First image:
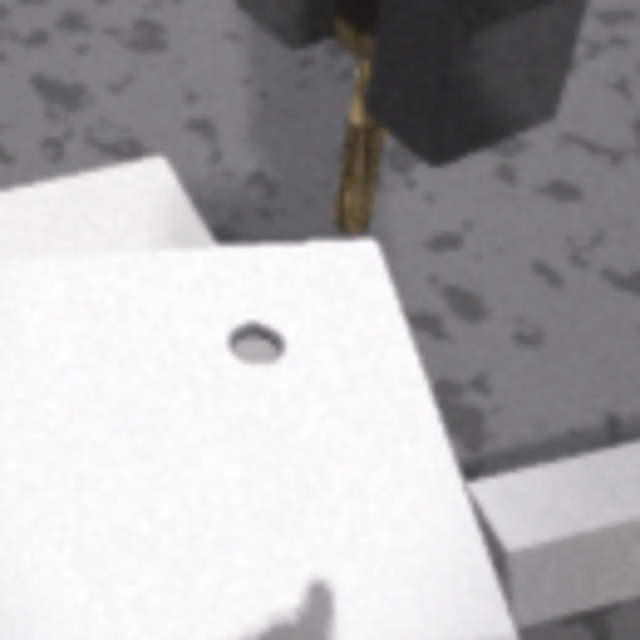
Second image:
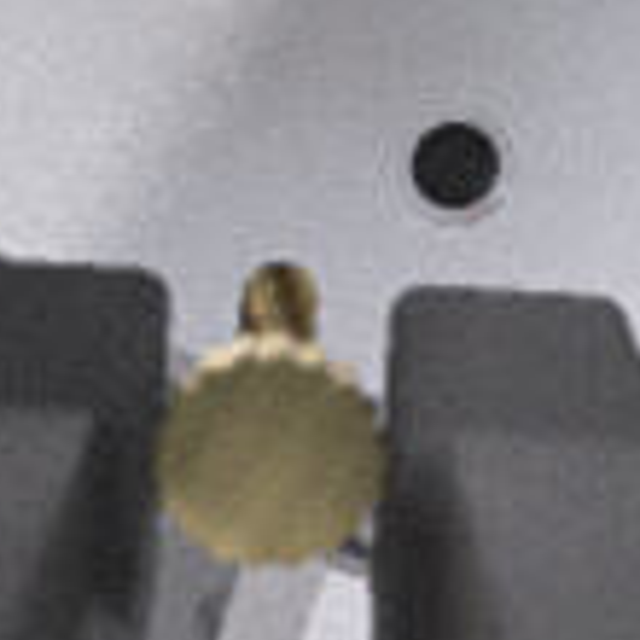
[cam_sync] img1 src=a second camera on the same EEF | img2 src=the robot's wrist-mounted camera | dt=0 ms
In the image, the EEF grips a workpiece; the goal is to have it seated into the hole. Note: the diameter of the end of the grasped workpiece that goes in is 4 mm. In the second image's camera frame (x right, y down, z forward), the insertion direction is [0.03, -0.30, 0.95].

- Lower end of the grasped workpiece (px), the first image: (350, 221)
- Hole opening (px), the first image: (256, 343)
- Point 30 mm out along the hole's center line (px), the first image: (281, 153)
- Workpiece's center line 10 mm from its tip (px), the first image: (363, 148)
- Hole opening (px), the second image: (455, 169)
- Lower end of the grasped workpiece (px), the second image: (279, 296)
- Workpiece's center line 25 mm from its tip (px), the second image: (270, 450)
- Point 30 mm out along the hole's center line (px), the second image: (485, 294)
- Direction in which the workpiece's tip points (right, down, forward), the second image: [0.03, -0.30, 0.95]
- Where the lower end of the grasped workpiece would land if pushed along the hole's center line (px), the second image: (287, 179)
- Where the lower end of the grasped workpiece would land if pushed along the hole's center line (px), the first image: (319, 398)
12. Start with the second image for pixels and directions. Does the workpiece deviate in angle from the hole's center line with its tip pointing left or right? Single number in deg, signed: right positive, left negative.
0.0
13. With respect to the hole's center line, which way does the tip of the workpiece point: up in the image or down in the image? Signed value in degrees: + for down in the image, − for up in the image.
0.0
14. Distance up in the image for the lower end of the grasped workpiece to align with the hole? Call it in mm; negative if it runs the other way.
0.7
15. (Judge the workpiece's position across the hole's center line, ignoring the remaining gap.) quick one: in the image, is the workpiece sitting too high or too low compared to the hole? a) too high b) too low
b
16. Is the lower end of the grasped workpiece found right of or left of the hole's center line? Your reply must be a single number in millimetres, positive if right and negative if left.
-10.3
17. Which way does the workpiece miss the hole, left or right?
left
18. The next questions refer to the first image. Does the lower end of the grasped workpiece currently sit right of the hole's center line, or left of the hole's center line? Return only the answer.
Right
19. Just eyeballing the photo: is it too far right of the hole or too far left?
It's too far right.
